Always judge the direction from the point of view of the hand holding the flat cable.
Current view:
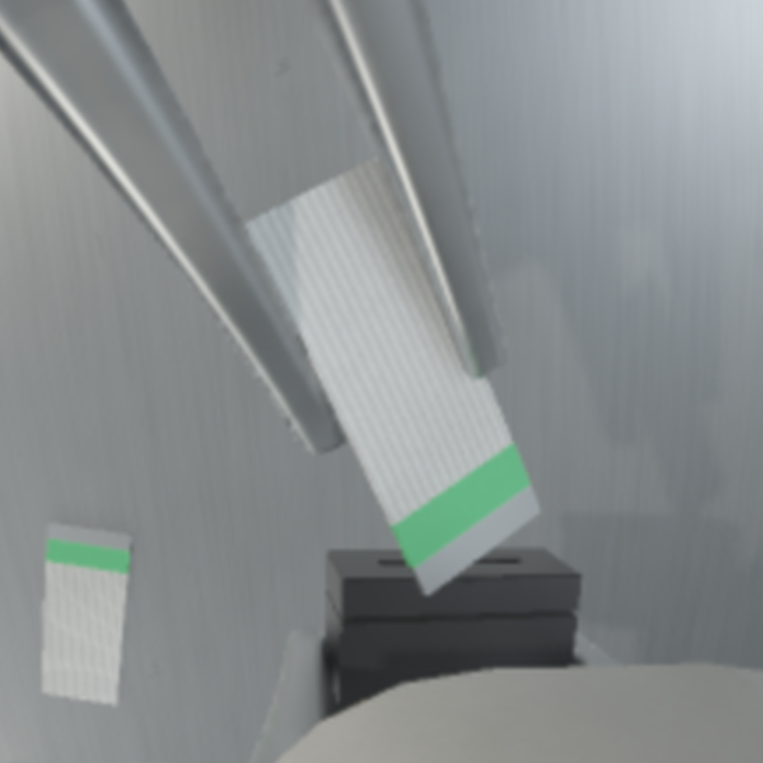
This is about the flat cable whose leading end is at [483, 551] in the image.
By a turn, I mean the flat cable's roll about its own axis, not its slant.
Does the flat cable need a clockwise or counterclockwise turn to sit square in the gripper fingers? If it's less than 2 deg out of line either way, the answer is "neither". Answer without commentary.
clockwise

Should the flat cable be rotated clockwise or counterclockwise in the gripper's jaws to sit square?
clockwise
